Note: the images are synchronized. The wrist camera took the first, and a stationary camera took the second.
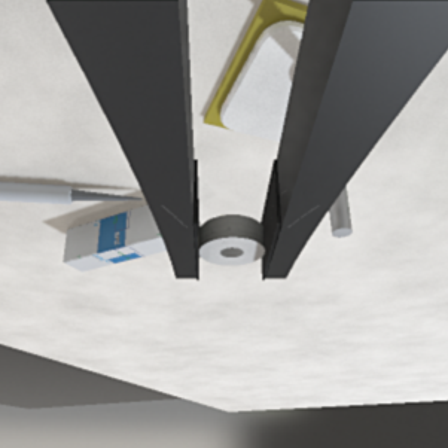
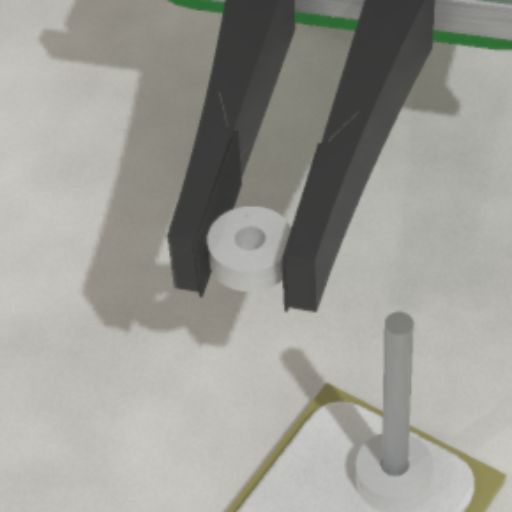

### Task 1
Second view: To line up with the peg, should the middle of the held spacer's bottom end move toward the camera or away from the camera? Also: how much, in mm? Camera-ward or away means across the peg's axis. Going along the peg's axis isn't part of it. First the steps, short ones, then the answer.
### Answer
The second view: leading end at x=251, y=259, peg at x=399, y=323
The first view: leading end at x=231, y=229, peg at x=342, y=233
Let g be the gap along the axis, d the offset away from the second view's camera, and s the offset to the right in the second view
s ≈ -31.2 mm
In the second view it looks 12.6 mm out along the axis: 0.61 g + 0.79 d + 0.06 s = 12.6
In the first view it looks -5.2 mm out along the axis: 0.89 g - 0.45 d + 0.03 s = -5.2
Solving: g = 3.2 mm, d = 15.8 mm
Answer: 15.8 mm toward
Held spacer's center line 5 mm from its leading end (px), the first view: x=231, y=245
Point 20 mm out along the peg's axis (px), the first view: x=349, y=294
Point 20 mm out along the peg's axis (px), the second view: x=401, y=262
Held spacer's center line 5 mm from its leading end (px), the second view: x=250, y=244
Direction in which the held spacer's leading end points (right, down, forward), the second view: [0.06, 0.65, 0.75]
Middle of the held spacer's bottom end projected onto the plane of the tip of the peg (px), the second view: x=252, y=268
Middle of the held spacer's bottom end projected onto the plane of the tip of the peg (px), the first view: x=231, y=220

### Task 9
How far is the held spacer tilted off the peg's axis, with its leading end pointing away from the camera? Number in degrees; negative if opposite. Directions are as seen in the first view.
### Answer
0
